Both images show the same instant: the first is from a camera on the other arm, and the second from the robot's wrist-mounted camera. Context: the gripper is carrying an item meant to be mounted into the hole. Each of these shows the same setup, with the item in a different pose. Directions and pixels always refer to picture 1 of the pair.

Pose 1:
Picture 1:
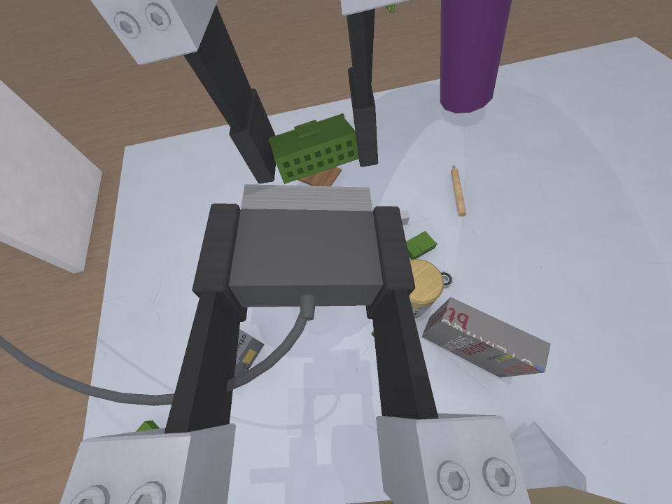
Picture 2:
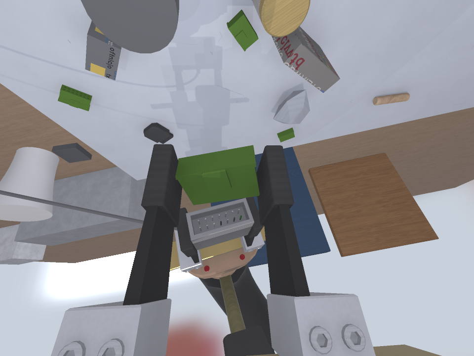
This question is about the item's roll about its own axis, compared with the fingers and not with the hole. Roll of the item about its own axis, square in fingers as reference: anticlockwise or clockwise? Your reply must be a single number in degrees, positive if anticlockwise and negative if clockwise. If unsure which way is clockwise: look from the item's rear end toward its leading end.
-2
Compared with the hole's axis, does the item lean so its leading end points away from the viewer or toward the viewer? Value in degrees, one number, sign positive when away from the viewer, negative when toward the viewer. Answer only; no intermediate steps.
-17
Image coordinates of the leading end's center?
[319, 159]
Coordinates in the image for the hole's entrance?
[308, 202]
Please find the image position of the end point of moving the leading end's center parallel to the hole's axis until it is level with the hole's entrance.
[320, 209]

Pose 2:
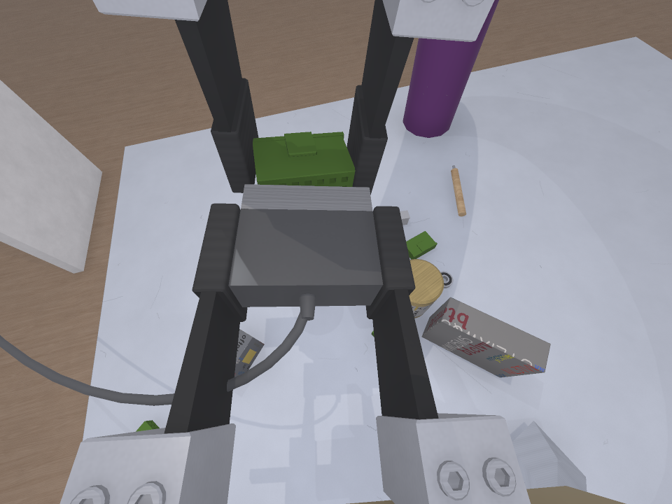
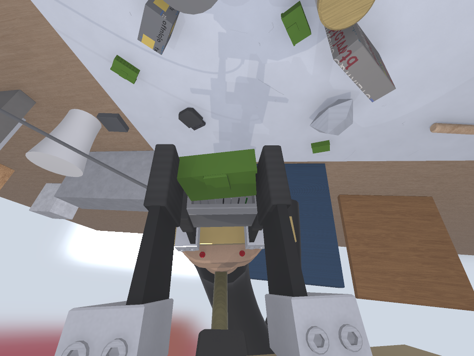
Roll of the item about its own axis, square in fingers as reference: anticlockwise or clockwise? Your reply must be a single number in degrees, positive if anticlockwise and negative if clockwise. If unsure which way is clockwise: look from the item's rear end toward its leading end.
0
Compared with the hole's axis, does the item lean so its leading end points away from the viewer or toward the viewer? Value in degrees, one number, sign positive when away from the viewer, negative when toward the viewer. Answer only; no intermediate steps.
-3
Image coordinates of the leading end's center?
[308, 188]
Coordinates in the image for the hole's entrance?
[308, 202]
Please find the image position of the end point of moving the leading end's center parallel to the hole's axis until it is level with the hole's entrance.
[308, 201]

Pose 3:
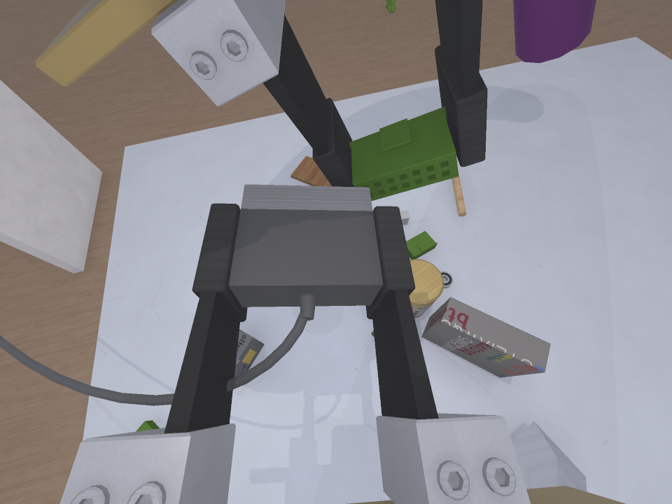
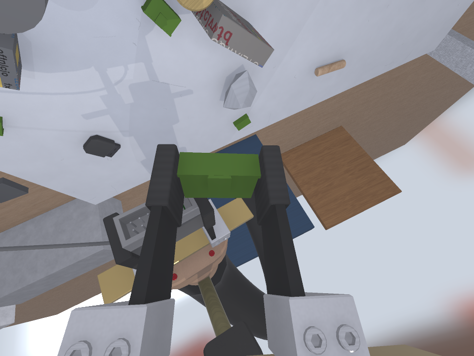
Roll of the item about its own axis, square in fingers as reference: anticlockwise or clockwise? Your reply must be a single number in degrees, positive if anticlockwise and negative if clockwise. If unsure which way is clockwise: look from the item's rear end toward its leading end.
0
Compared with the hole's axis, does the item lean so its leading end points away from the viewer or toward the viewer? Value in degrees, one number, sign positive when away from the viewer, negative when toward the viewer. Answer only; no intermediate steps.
-1
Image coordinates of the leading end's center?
[404, 181]
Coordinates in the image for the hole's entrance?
[308, 202]
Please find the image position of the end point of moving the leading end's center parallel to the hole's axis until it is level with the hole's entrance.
[407, 191]

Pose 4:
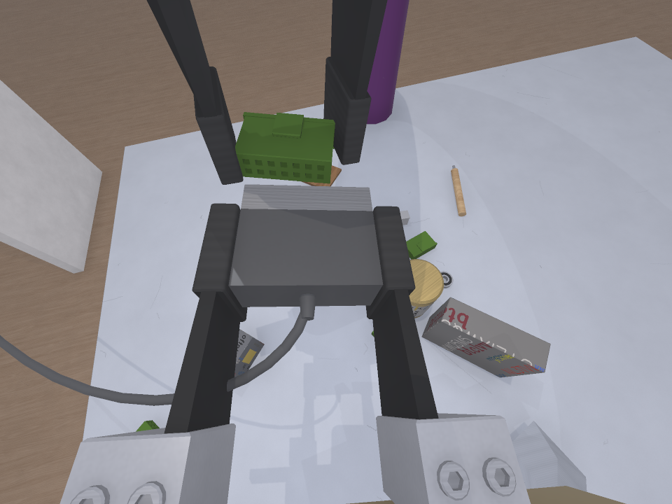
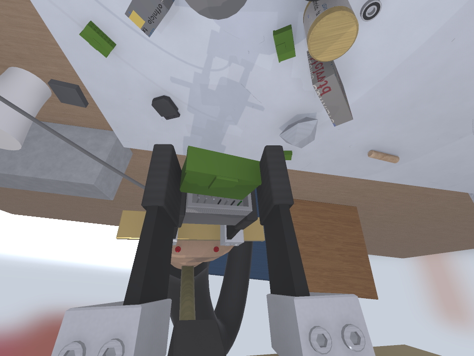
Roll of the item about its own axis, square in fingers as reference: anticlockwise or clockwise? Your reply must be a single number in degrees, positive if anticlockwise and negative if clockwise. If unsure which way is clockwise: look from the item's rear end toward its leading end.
0
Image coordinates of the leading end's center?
[284, 169]
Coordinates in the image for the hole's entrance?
[308, 202]
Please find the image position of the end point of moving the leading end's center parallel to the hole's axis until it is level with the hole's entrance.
[282, 198]

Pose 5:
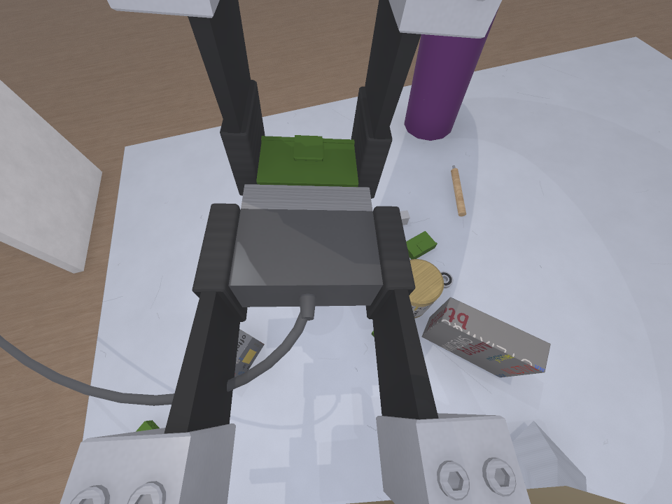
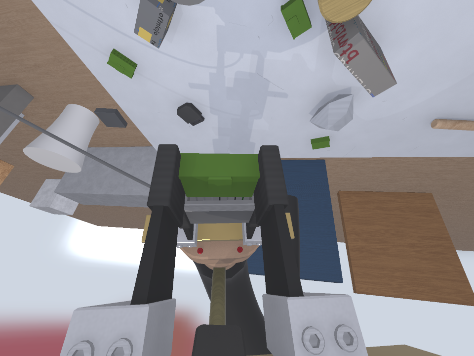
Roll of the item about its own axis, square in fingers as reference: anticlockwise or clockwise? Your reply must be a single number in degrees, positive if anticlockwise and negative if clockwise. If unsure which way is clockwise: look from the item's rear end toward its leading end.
0
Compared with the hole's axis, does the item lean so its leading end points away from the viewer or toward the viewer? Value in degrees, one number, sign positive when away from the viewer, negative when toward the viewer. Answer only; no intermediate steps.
0
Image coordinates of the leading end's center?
[308, 194]
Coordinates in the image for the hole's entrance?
[308, 202]
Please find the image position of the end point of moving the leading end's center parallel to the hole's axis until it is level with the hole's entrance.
[308, 202]
